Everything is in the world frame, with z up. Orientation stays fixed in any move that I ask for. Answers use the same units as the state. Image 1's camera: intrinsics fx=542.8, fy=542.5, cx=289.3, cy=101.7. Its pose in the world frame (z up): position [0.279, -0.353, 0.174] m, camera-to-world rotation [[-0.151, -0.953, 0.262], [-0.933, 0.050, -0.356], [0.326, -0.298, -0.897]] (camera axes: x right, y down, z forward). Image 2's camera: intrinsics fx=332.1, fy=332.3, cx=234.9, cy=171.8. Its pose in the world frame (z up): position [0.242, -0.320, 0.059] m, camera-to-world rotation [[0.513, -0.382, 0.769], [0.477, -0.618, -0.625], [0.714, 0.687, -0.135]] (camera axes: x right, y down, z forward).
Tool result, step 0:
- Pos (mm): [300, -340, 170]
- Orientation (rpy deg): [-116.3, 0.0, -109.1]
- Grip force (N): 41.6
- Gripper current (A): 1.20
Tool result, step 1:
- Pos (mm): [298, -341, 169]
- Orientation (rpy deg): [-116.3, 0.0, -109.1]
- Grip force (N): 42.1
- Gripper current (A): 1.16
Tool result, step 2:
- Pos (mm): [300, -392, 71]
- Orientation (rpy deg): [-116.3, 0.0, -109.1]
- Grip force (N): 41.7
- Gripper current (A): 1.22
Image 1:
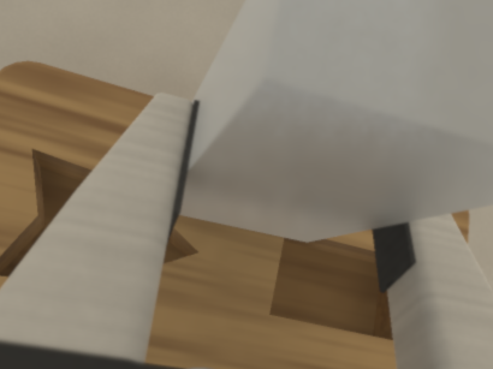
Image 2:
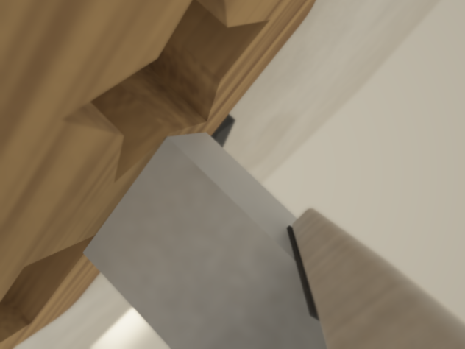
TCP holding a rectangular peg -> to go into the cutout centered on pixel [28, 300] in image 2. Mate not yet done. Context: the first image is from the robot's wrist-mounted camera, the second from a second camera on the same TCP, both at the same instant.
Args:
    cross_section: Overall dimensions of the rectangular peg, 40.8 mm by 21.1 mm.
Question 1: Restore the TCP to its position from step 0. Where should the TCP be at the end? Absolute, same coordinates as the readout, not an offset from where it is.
[300, -340, 170]
